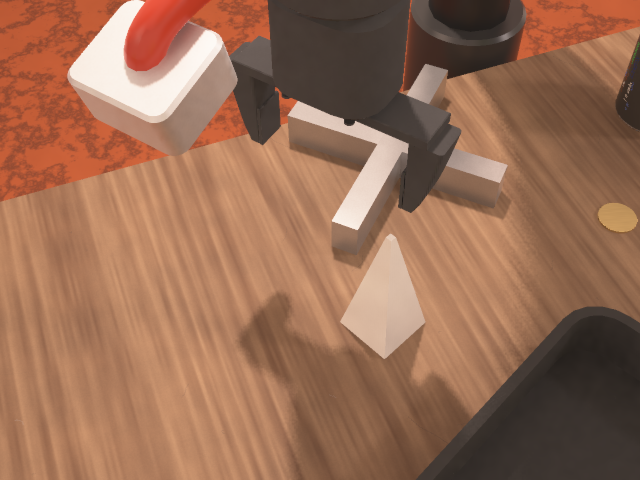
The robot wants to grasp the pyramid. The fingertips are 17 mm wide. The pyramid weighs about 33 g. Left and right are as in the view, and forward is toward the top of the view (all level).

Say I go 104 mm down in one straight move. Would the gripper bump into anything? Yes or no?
Yes
